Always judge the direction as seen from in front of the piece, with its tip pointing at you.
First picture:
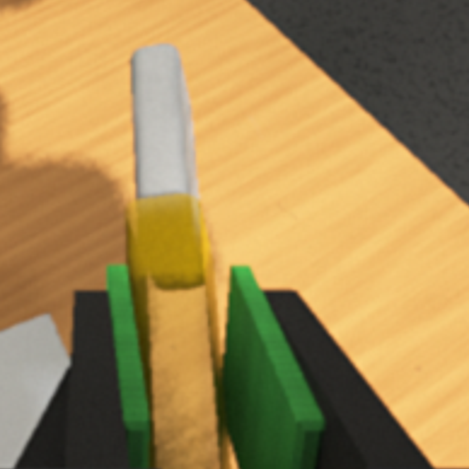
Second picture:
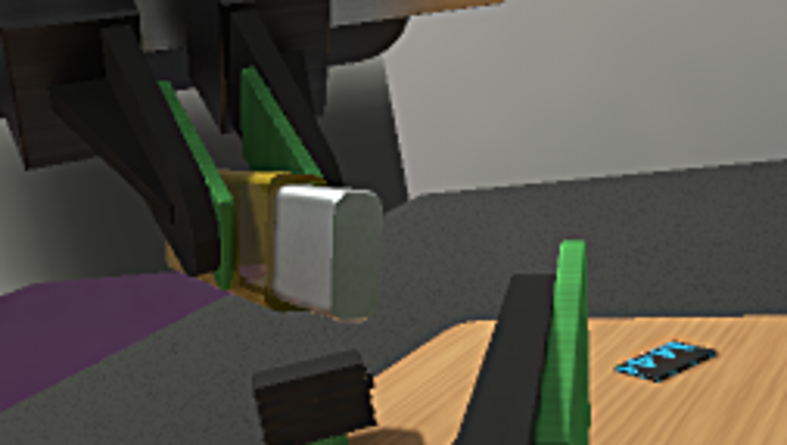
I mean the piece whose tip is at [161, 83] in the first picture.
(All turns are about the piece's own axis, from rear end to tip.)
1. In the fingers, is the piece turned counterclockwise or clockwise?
clockwise
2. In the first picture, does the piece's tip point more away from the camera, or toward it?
away
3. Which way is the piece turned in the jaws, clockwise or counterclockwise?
clockwise
